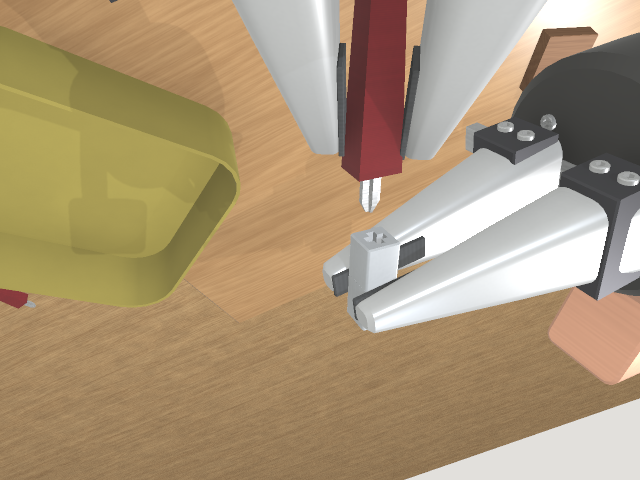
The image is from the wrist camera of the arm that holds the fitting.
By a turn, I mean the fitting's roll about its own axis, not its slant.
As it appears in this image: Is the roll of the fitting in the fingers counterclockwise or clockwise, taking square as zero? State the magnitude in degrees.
31° counterclockwise
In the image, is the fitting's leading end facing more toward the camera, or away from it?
away
